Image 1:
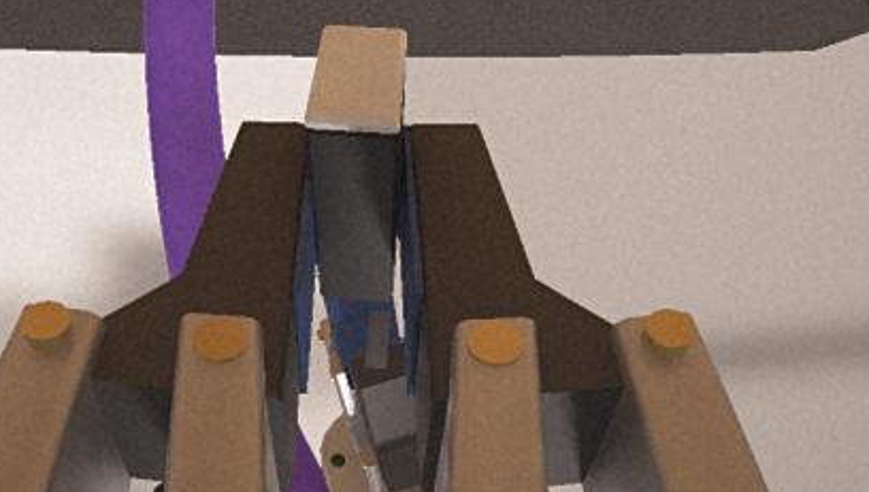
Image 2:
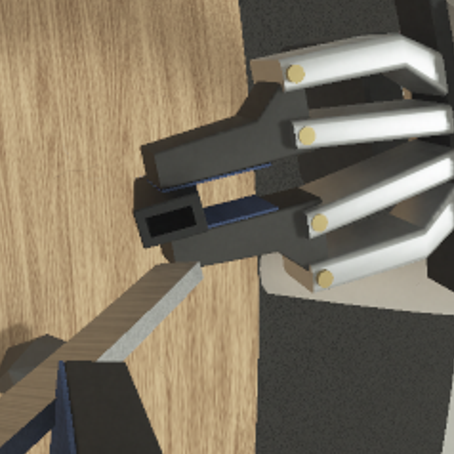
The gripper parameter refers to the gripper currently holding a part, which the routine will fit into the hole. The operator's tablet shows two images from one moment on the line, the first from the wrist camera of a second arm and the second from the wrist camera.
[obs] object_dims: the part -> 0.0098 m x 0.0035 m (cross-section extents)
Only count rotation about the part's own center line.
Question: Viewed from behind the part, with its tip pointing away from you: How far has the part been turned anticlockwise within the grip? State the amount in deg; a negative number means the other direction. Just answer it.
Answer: 27

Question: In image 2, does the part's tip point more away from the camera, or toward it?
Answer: away
